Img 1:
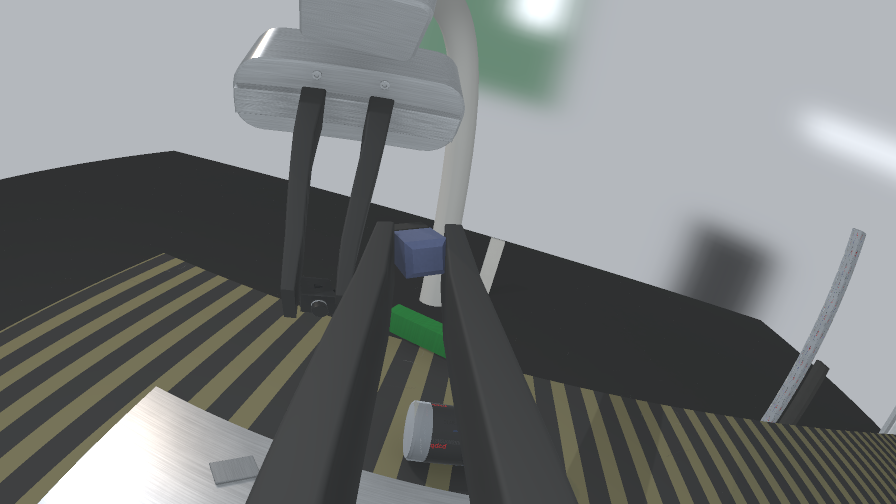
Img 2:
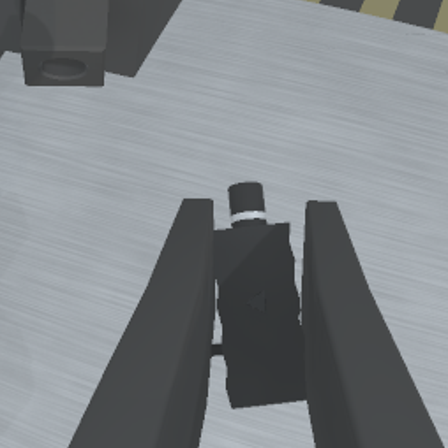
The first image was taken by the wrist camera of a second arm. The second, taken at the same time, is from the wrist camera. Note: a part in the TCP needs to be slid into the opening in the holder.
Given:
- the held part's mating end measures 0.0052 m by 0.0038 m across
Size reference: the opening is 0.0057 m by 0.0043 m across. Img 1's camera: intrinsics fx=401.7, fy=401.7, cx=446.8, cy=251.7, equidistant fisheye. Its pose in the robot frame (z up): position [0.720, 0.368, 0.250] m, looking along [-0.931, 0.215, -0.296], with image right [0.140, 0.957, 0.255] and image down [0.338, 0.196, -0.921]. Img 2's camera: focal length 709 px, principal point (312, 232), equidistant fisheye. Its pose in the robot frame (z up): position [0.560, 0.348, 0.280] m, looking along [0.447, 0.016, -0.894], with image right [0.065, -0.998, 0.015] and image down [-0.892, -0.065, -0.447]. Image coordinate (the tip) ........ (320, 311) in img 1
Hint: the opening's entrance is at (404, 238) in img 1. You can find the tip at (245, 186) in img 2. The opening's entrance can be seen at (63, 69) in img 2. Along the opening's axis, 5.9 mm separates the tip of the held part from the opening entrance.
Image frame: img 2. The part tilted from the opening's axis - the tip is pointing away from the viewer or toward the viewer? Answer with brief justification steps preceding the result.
Tip at (245, 186)
30 mm back along its center line: (268, 388)
If it were straight, that would be at (260, 387)
The difference has a component of 2.2 px away from the viewer
At about 1.23 px/mm, that's 2.2 / 1.23 = 1.8 mm
Its tail end leans asin(1.8 / 30) = 3° that way, so its tip points toward the viewer
Answer: toward
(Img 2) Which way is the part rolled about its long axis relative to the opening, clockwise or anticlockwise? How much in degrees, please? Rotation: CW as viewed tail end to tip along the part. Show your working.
Across its tip, its midline runs from (227, 188) to (262, 184)
Matched to the opening, that would run from (228, 186) to (261, 185)
So it's rolled about 13° anticlockwise
Answer: anticlockwise, 13 deg
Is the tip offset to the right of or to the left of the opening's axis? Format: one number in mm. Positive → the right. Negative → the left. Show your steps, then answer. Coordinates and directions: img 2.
Tip at (245, 186), opening at (63, 69)
Gap along the axis ≈ 5.9 mm
Pushed straight in, it lands at (242, 150)
Its miss has a component of 177.5 px to the right
Scale that way ≈ 7.35 px/mm
Offset = 177.5 / 7.35 = 24.1 mm
Answer: 24.1
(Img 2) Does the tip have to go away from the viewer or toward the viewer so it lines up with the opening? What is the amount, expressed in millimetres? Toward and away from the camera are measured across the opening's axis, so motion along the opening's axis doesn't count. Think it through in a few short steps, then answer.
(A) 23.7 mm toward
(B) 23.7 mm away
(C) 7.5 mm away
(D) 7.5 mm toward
Img 2: tip at (245, 186), opening at (63, 69)
Img 1: tip at (320, 311), opening at (404, 238)
Let g be the gap along the axis, d the offset away from img 2's camera, and s the offset to the right in img 2
s ≈ 24.1 mm
In img 2 it looks 15.5 mm out along the axis: 0.84 g + 0.53 d - 0.09 s = 15.5
In img 1 it looks 4.1 mm out along the axis: 0.31 g - 0.63 d + 0.71 s = 4.1
Solving: g = 6.1 mm, d = 23.7 mm
Answer: A
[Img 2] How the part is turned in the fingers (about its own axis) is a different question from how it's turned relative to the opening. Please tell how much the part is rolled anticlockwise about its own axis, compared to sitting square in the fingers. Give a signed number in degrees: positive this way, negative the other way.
0
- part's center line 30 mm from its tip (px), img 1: (314, 285)
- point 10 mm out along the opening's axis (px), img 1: (396, 231)
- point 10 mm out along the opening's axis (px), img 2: (58, 142)
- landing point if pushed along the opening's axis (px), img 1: (321, 319)
